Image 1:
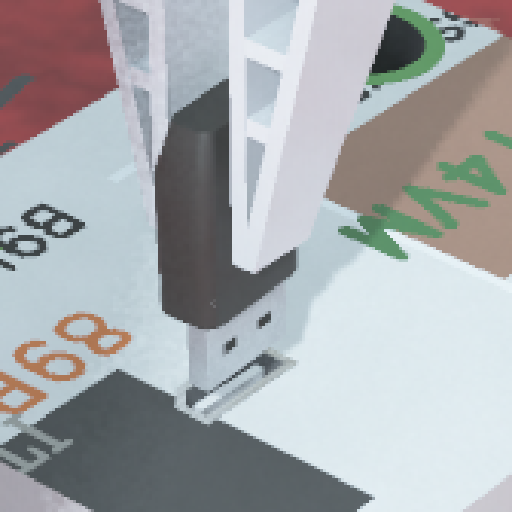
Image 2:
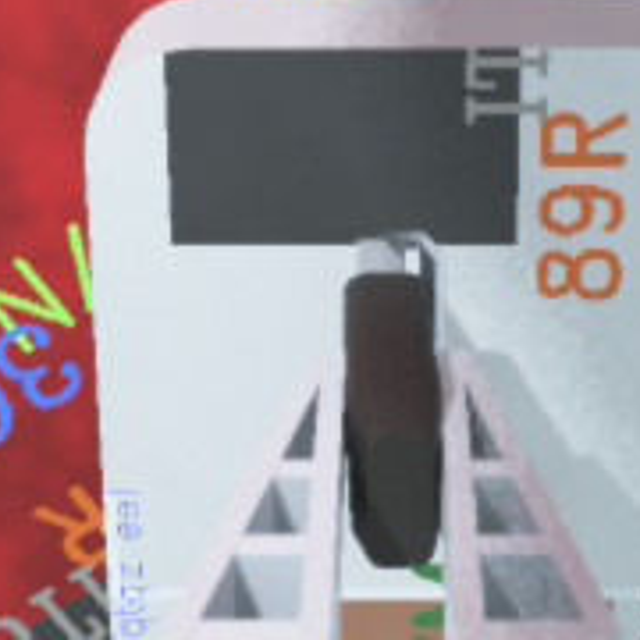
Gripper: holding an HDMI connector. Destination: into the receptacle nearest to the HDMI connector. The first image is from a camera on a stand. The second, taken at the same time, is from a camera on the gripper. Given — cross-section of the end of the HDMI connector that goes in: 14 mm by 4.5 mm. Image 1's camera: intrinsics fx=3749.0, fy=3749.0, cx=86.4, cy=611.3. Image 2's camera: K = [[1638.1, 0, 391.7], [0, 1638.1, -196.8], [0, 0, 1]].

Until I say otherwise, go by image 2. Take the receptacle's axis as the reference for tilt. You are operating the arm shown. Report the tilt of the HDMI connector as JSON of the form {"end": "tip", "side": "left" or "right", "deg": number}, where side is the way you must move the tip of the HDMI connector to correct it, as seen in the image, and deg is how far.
{"end": "tip", "side": "right", "deg": 3.6}
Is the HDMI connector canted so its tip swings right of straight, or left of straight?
Left
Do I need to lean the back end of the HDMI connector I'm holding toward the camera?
No.
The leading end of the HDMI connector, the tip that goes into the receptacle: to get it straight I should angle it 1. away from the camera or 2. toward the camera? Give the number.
2
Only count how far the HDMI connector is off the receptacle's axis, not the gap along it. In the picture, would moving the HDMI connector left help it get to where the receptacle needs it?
No
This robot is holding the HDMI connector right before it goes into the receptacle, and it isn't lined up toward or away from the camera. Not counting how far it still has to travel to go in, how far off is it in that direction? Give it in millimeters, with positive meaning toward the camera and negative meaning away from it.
+4 mm
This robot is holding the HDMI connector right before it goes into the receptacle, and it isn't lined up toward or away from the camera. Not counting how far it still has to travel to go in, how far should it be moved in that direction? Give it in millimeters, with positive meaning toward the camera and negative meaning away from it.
-4 mm
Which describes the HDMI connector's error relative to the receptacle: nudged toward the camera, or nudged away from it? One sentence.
It's nudged toward the camera.
